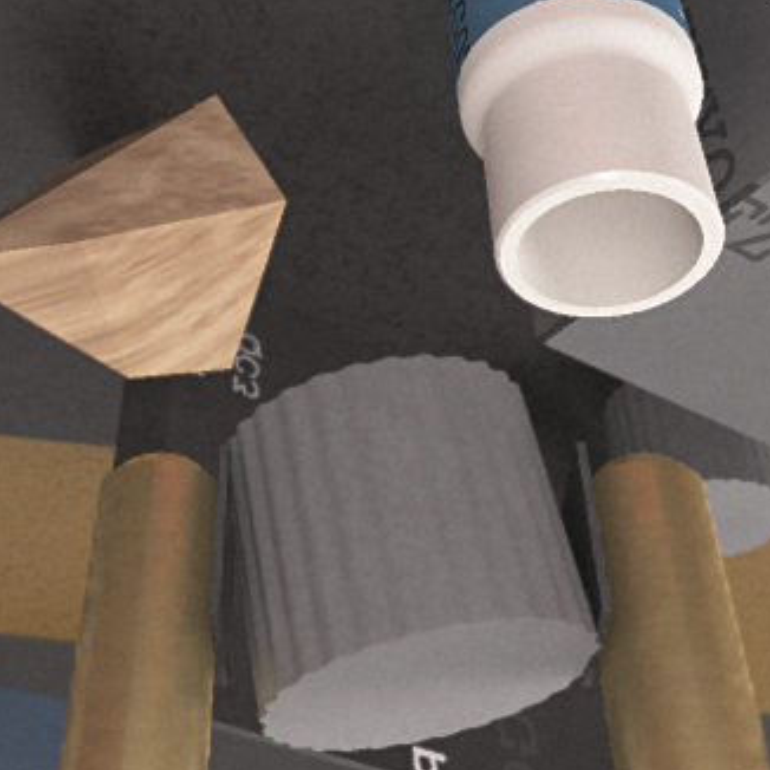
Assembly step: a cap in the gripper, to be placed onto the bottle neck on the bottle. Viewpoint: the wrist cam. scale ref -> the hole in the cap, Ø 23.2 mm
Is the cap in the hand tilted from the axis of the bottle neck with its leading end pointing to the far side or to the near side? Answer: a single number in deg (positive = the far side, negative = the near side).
-6
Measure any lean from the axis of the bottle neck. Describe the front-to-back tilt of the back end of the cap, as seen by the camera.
Leaning away from the camera
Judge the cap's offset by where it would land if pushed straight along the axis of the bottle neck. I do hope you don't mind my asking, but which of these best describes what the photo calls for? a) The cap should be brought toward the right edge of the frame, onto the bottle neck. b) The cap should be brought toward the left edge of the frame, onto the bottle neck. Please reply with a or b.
a
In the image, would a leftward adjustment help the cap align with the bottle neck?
No
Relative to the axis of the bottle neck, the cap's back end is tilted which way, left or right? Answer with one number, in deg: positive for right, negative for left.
10
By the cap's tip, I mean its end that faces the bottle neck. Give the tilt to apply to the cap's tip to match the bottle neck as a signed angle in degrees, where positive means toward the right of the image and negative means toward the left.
+10°
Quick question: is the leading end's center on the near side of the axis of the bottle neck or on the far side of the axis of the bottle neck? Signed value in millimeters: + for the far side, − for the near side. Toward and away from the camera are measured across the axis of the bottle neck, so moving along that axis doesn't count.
5.1
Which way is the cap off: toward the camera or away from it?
Away from the camera, 5.1 mm.
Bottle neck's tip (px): [609, 251]
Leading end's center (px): [374, 437]
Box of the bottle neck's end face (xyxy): [500, 178, 720, 316]
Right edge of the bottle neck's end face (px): [720, 240]
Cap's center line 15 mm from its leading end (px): [411, 596]
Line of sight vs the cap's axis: 64°
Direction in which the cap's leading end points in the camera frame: [-0.19, -0.73, 0.66]
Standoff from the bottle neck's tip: 15.1 mm
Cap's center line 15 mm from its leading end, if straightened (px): [378, 593]
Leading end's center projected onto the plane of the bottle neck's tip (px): [370, 305]
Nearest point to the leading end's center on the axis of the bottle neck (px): [635, 385]
